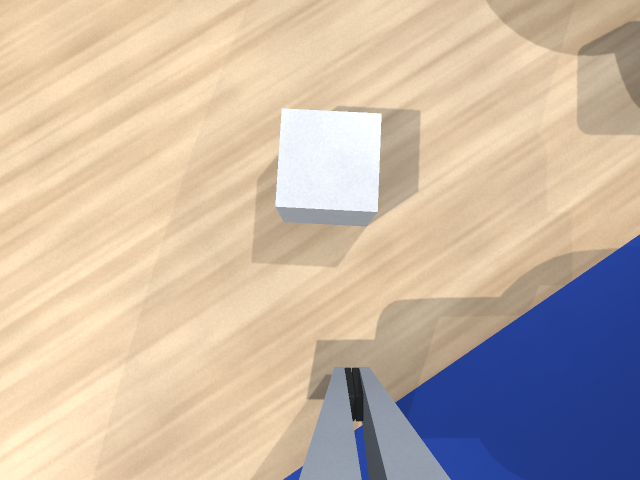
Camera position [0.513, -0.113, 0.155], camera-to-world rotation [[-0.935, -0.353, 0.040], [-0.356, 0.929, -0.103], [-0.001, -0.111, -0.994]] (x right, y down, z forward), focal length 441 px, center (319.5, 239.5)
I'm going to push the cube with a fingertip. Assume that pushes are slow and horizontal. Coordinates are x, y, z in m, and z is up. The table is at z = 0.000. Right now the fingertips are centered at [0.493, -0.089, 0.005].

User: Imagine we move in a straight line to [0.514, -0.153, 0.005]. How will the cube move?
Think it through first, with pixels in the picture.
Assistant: The push goes from [351, 379] to [359, 180].
In the picture, it goes mostly up.
The center of mass is at [328, 172]. Projected to the push's height, it's at [327, 180].
The push's line passes right of the center of mass.
Pushing up, right of the center of mass, turns it counterclockwise.
Answer: It slides, and turns counterclockwise by about 30° (seen from above).
